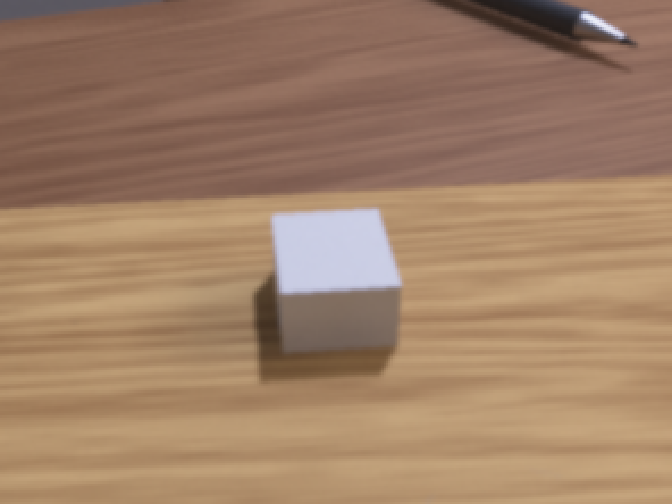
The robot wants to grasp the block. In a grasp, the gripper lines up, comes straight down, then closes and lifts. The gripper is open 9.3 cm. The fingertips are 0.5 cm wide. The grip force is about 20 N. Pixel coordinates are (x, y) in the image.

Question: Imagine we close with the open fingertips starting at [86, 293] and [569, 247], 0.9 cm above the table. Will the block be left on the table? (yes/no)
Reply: no
